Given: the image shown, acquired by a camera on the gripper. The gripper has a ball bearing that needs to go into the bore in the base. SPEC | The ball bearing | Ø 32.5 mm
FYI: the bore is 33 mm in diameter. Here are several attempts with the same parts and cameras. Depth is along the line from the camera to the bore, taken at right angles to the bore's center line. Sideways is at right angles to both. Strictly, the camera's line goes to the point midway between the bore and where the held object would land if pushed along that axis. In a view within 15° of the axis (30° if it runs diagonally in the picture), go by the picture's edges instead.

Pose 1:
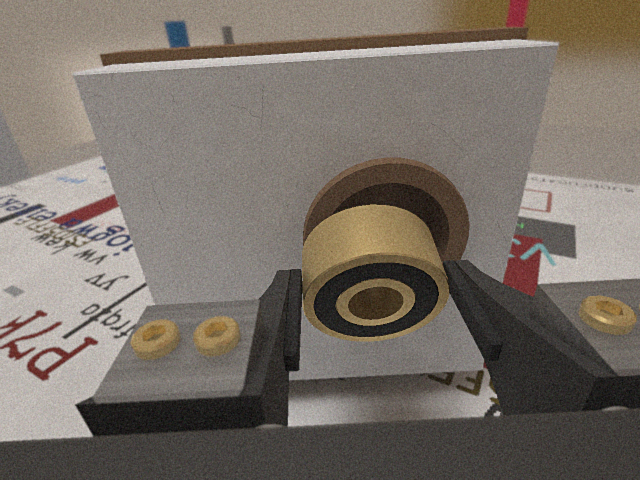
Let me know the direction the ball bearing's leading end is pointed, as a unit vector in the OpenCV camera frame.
[-0.04, -0.70, 0.71]

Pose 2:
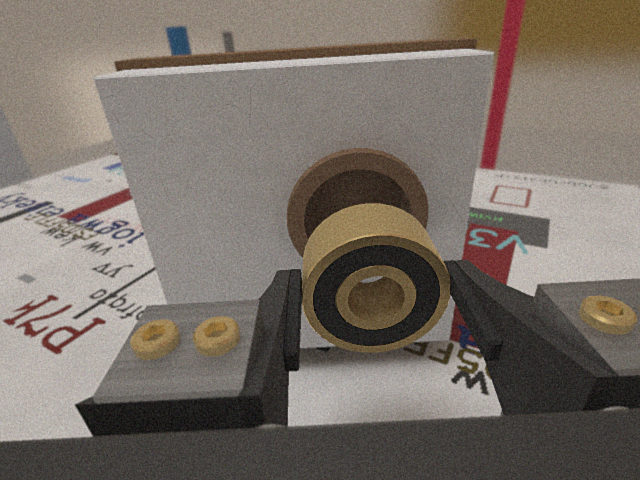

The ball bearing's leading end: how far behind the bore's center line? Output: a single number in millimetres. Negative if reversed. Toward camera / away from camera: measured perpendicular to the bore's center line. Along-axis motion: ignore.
0.0

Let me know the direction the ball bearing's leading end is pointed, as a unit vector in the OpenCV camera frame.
[-0.02, -0.49, 0.87]

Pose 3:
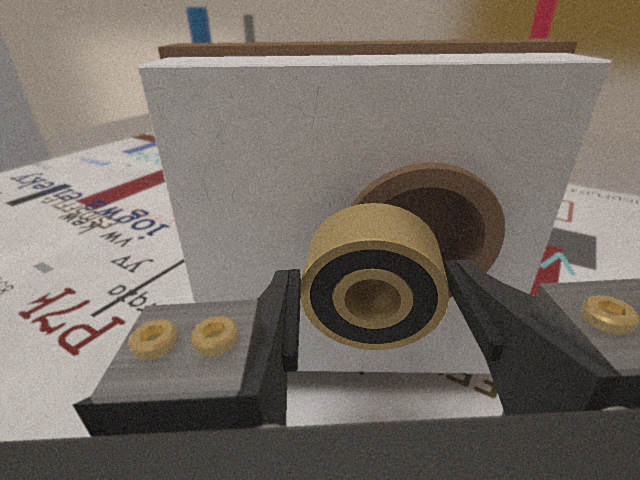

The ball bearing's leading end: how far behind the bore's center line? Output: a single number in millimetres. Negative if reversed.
-4.6

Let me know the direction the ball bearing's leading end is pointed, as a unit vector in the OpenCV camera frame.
[0.12, -0.55, 0.82]

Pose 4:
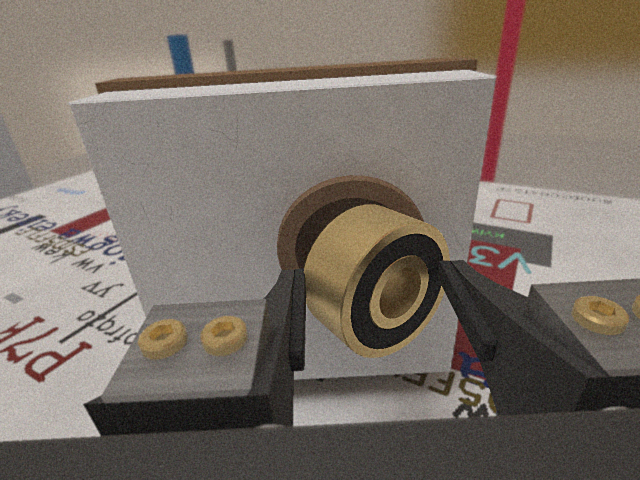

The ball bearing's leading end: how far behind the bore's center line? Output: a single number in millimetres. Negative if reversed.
-3.6

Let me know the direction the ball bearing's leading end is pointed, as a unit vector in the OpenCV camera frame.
[-0.55, -0.32, 0.77]

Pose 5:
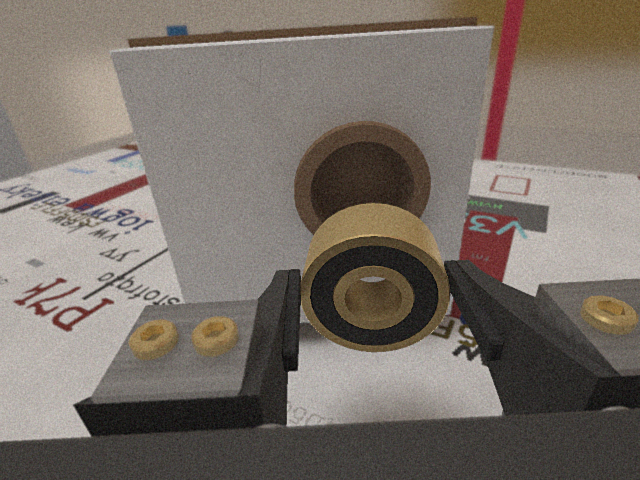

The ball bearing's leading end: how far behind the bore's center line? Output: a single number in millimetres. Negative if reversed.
5.2

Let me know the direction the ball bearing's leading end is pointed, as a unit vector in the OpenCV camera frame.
[0.10, -0.50, 0.86]

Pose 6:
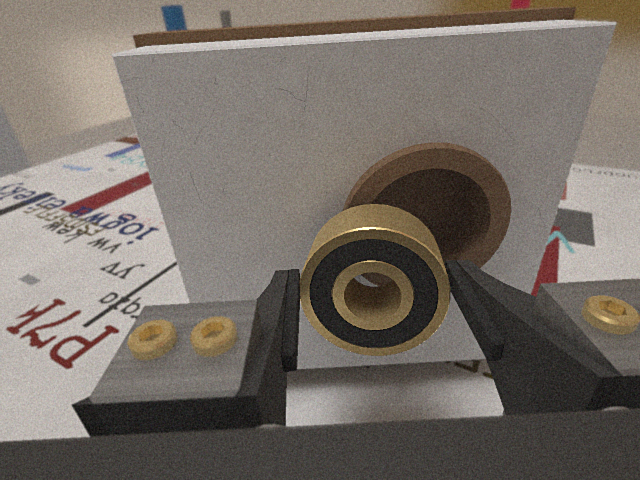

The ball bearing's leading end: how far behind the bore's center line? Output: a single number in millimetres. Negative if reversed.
0.6

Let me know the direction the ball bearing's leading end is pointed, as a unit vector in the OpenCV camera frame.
[0.15, -0.40, 0.90]

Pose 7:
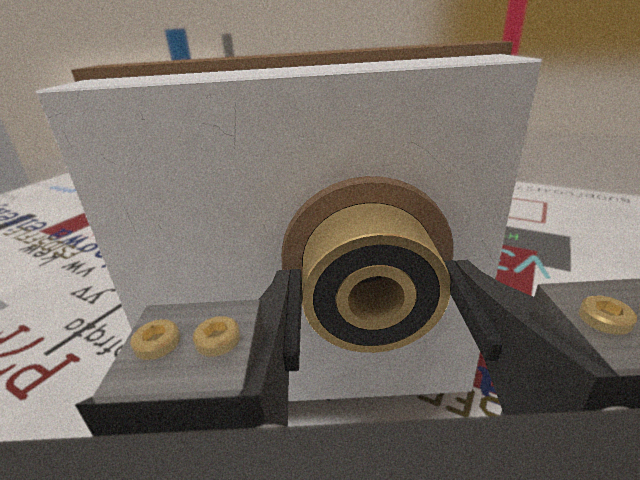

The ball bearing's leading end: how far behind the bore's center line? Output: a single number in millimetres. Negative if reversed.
-0.1

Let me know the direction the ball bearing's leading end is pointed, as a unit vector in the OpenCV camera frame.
[-0.02, -0.49, 0.87]
